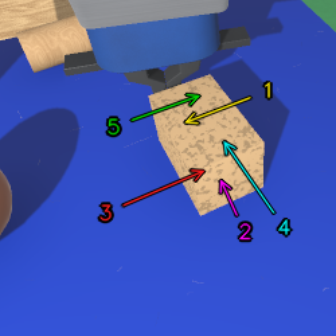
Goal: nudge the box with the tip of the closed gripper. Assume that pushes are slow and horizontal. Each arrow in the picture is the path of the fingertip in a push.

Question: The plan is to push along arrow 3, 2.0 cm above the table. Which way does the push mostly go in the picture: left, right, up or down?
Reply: right

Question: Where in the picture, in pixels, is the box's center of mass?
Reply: [205, 141]

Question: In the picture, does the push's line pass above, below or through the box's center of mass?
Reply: Below it

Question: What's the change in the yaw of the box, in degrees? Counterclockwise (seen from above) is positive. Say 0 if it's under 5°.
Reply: 32
